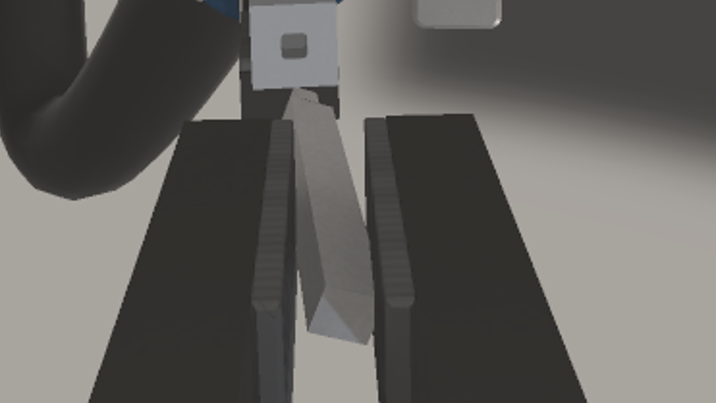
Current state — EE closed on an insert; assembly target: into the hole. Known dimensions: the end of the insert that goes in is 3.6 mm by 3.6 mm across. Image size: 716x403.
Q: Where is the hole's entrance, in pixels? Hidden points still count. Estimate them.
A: (294, 46)
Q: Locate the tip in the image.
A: (301, 100)
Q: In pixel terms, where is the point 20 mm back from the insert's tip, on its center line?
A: (318, 178)
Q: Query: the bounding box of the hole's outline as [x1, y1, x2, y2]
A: [280, 33, 307, 59]
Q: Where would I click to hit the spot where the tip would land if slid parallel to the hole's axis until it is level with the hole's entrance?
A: (296, 62)
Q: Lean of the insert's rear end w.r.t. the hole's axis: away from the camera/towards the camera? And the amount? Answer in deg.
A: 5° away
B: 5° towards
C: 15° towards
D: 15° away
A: A
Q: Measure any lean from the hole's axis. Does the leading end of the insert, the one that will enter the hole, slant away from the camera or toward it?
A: toward
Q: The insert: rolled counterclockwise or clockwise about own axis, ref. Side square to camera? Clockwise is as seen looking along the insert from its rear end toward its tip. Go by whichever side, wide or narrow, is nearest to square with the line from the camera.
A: clockwise
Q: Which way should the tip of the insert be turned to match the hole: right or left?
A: Right
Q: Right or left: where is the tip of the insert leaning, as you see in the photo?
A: left
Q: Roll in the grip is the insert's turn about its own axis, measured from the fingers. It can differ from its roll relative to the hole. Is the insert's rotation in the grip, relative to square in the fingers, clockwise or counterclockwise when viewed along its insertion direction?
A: Clockwise
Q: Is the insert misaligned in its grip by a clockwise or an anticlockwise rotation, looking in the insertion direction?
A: Clockwise
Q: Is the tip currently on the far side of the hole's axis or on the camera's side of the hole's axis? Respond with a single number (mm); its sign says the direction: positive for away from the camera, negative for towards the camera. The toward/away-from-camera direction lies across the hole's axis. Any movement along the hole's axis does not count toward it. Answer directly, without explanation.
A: 2.7
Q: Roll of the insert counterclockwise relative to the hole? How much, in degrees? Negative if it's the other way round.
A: -21
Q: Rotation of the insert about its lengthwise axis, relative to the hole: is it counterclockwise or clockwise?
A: clockwise
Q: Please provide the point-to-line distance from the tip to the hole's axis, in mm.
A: 2.7 mm
